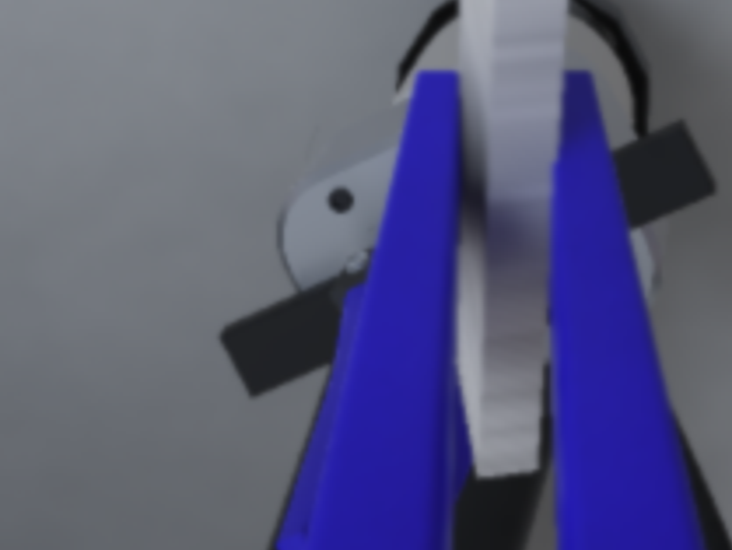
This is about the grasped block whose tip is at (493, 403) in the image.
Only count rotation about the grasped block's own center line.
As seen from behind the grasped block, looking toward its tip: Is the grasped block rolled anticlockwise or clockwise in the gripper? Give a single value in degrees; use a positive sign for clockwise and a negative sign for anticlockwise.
-10

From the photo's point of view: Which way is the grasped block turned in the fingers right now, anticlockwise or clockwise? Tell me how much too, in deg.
10° anticlockwise
